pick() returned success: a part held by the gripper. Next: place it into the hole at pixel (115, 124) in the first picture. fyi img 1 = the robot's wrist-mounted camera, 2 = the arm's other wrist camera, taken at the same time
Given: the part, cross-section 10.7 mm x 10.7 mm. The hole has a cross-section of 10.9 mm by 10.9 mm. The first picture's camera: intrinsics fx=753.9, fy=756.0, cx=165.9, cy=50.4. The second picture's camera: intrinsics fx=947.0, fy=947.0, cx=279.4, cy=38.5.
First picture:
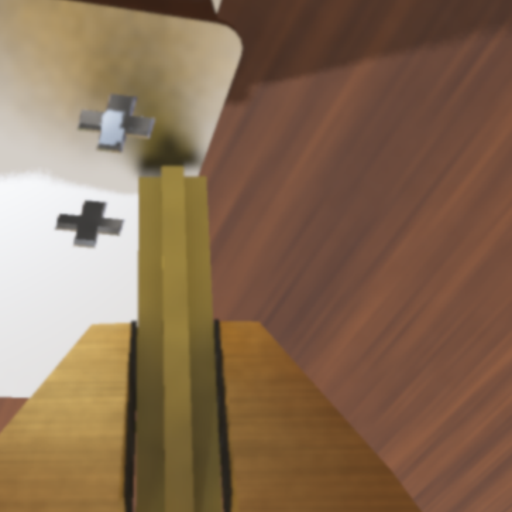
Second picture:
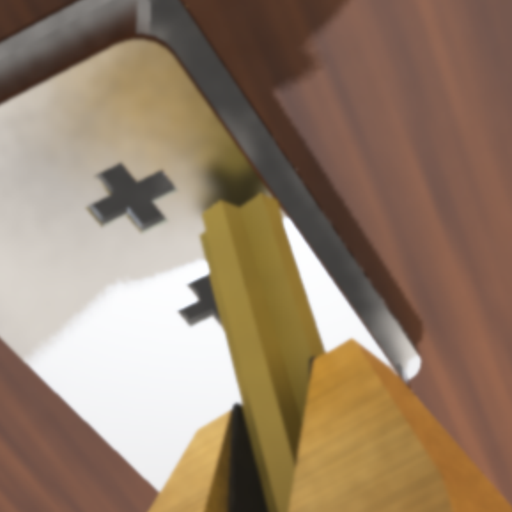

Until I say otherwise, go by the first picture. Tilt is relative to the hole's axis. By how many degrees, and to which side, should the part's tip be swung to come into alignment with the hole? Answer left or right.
6 degrees, left

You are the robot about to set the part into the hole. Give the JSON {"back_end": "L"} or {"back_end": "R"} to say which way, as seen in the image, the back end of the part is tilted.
{"back_end": "L"}

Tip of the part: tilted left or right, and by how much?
Right by 6°

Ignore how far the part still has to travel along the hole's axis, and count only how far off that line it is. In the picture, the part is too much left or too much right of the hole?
Too much right

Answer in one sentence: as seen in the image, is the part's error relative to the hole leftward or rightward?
Its error is rightward.

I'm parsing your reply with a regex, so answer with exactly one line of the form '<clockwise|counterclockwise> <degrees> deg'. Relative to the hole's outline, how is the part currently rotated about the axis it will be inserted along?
counterclockwise 15 deg

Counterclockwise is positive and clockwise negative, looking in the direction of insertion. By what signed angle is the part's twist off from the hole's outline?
+15°

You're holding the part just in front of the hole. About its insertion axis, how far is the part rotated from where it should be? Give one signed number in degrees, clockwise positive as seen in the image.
-15°

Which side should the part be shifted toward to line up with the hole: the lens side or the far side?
the lens side

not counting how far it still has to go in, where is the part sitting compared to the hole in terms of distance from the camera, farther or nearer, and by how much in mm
farther, 11 mm

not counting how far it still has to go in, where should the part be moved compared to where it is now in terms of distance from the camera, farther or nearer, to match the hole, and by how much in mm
nearer, 11 mm

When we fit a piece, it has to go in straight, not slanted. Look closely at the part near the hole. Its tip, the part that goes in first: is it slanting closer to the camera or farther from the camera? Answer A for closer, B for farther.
A

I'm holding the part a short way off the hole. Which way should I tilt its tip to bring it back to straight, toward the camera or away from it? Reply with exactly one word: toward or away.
away
